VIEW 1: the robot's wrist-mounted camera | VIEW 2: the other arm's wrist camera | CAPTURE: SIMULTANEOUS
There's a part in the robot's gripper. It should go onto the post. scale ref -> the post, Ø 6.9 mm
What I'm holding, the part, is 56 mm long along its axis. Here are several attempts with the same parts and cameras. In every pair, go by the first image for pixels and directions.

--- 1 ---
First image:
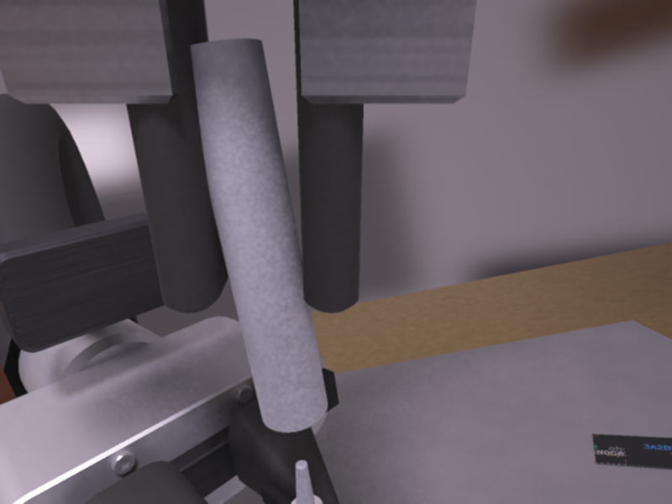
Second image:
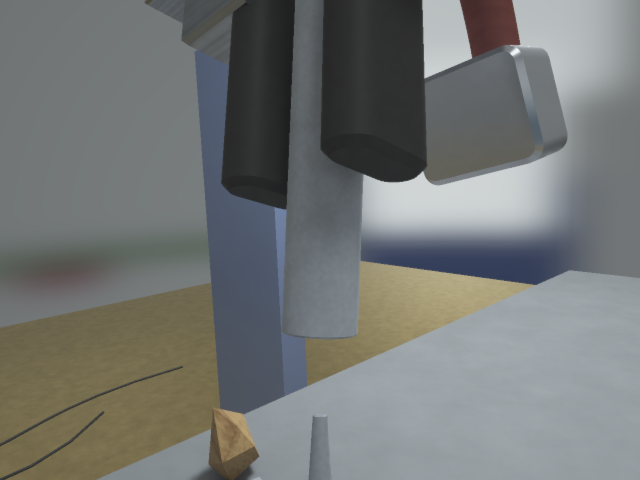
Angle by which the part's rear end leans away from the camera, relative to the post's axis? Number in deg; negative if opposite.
3
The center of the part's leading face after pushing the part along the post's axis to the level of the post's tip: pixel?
[301, 464]
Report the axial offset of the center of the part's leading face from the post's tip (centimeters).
1.15 cm

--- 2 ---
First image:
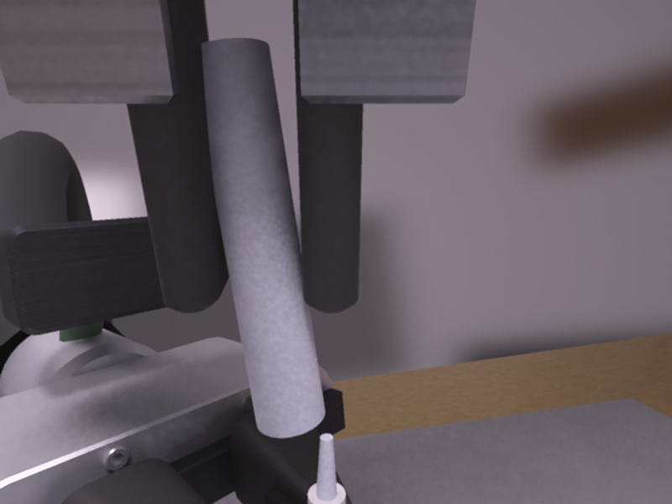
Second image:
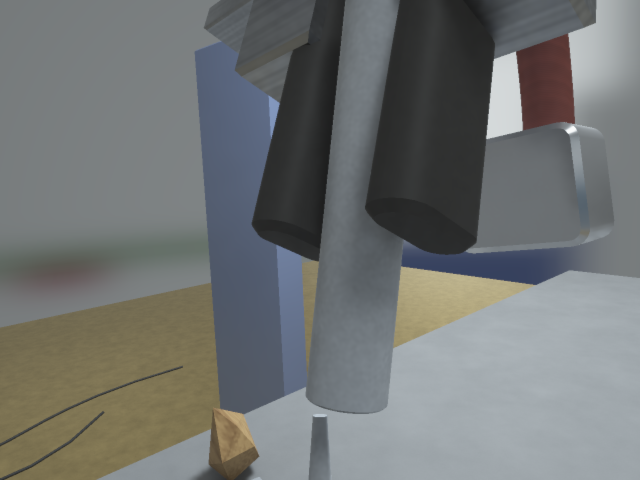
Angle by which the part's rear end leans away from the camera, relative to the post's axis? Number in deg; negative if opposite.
0
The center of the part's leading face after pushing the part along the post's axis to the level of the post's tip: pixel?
[291, 434]
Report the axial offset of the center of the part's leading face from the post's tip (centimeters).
0.29 cm

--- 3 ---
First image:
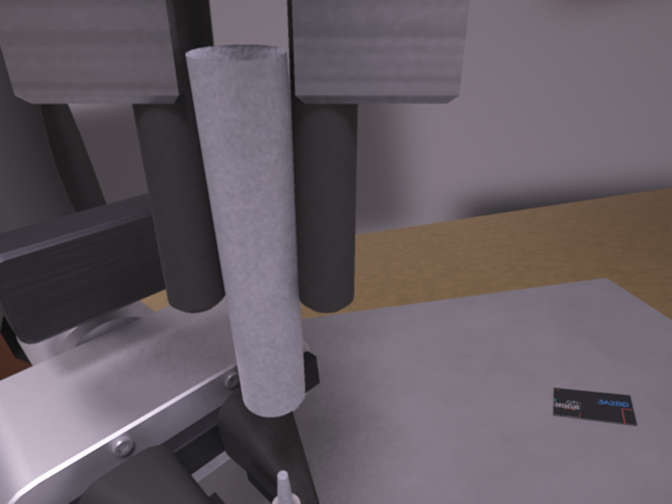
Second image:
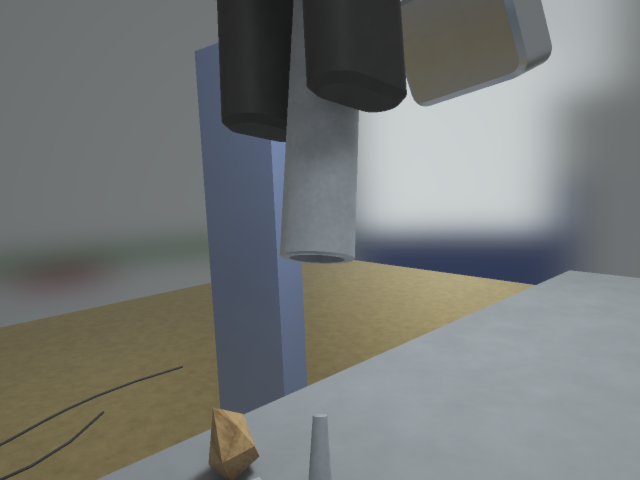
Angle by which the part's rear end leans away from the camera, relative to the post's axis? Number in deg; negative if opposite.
-4
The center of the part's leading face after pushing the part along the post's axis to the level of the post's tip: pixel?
[282, 472]
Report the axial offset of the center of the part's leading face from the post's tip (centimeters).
2.22 cm

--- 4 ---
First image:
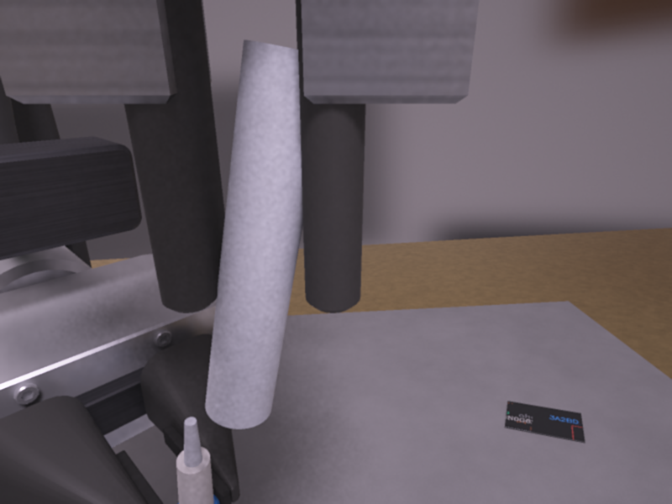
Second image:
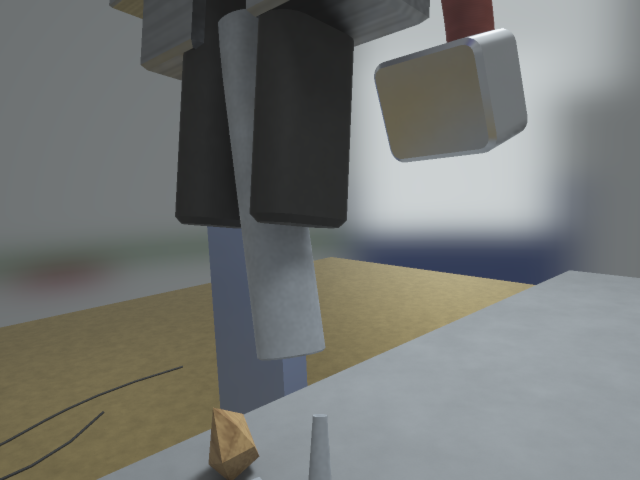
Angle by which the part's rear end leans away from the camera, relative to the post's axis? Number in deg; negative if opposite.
4
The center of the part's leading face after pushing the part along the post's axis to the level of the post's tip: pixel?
[239, 437]
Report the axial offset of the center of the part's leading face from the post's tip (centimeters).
0.76 cm
